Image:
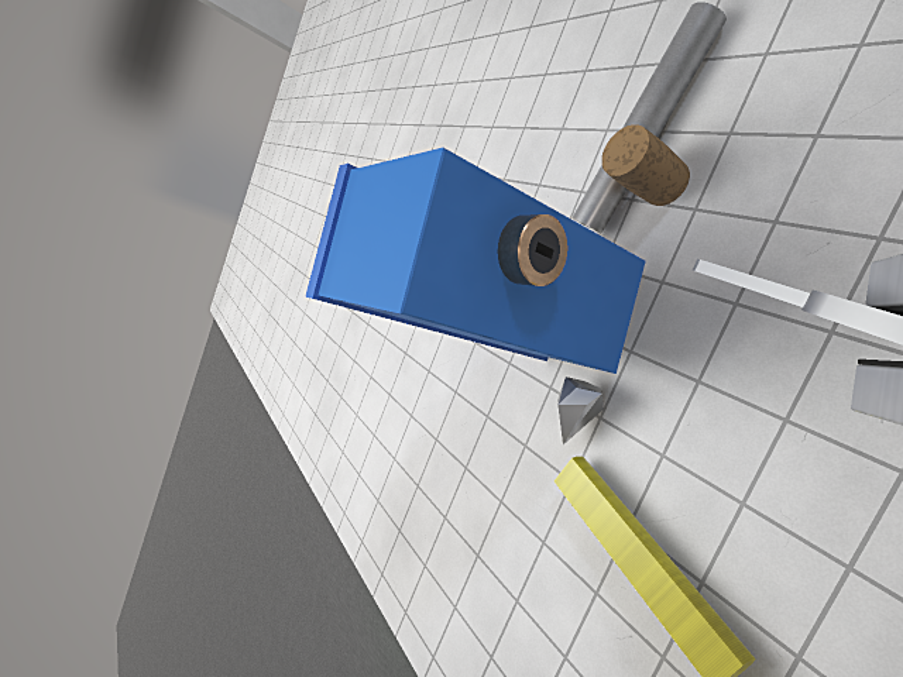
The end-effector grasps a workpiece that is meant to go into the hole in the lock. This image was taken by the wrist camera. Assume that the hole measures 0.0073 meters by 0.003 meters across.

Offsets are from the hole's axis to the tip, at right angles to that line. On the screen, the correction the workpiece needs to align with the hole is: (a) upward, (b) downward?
(a) upward
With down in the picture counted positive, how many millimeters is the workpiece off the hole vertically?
2.5 mm
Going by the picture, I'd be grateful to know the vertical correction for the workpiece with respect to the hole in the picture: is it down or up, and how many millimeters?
Up, 2.5 mm
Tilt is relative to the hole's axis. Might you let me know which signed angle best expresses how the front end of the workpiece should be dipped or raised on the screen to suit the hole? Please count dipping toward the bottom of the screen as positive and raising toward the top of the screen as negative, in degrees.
+12.2°
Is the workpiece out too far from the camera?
Yes
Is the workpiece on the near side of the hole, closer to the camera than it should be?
No
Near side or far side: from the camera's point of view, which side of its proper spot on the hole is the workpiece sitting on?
Far side
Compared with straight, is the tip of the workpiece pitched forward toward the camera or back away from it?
The tip is pitched back away from the camera.
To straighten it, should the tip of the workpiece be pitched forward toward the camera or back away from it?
The tip should be pitched forward toward the camera.
